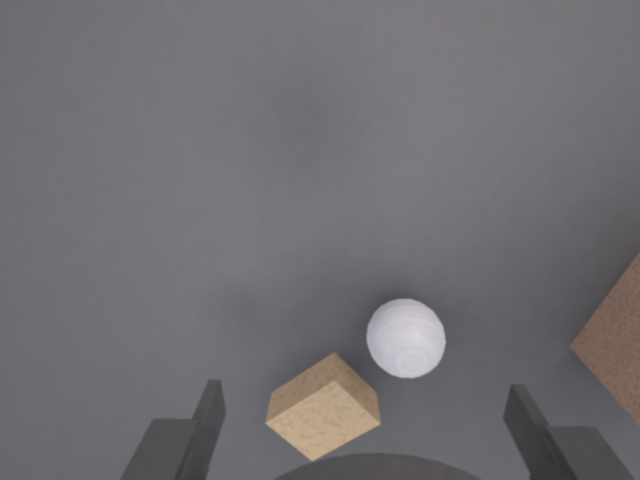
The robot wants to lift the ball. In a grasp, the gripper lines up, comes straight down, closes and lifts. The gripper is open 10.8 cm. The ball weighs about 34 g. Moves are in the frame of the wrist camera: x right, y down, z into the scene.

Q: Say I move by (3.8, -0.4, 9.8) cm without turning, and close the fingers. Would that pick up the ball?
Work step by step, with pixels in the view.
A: Open fingertips: (320, 325) and (486, 327)
Their height above the table: 1.3 cm
Way in: clear.
The fingers overlap it by 3.4 cm from their tips.
Width at the pads: 4.7 cm
Once gripped, the pads press on it head-on.
Weight: about 34 g
Center of mass: (405, 337), 0.1 cm horizontally from the middle of where it's gripped
The pads can hold that.
Answer: Yes.
